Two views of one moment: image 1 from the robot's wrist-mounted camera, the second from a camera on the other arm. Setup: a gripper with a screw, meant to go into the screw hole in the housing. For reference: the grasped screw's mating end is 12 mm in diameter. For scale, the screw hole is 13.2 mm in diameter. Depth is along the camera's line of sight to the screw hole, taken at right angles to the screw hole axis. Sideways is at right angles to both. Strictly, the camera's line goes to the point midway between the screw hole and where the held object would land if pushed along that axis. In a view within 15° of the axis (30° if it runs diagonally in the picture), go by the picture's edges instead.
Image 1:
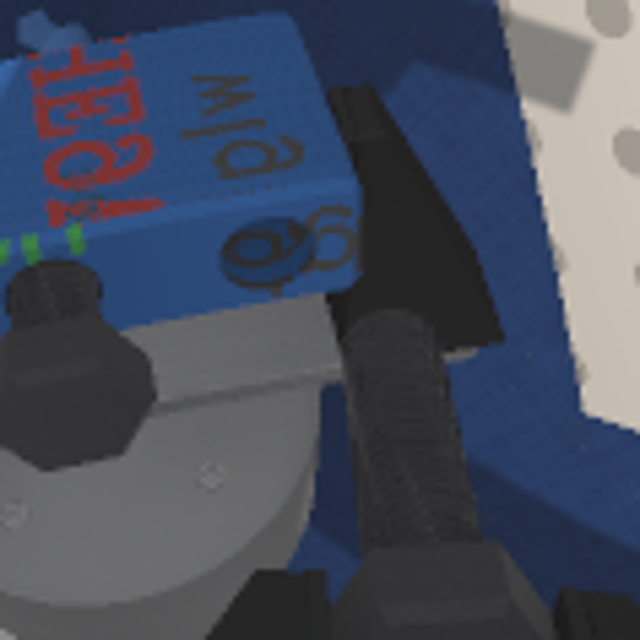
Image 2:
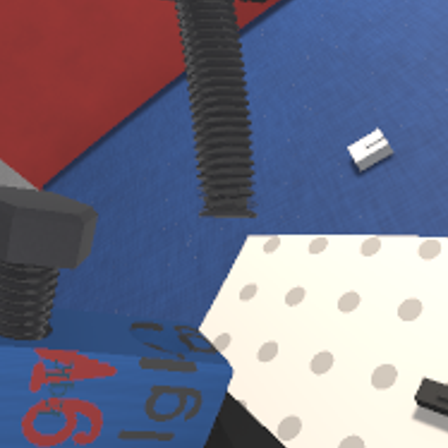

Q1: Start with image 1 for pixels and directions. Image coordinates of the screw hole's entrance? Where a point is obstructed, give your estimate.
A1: [268, 254]
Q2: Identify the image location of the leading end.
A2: [390, 350]
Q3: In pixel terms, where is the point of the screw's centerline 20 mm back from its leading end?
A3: [406, 449]
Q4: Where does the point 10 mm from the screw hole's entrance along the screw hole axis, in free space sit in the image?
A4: [284, 306]
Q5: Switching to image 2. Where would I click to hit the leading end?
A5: [228, 217]
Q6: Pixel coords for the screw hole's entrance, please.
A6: [161, 336]
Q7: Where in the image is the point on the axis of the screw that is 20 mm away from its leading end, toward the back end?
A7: [220, 113]
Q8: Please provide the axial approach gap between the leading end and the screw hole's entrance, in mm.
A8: 24
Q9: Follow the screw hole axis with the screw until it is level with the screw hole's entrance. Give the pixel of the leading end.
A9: [195, 331]
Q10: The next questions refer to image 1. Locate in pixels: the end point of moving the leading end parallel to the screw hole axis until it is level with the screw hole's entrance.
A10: [342, 217]
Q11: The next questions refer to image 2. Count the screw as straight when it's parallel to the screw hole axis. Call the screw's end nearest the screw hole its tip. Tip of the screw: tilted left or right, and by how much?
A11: Right by 17°
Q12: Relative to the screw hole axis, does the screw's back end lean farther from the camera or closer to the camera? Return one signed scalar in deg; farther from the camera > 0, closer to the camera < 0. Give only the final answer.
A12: 9
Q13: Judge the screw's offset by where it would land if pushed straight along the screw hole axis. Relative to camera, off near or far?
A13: Far
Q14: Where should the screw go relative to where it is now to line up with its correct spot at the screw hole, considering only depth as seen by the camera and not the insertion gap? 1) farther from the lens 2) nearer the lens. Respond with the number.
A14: 2
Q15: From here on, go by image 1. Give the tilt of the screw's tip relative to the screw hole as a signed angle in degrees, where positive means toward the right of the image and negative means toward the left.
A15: +6°
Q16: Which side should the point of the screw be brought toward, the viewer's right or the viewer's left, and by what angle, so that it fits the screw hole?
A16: The viewer's left, 6°
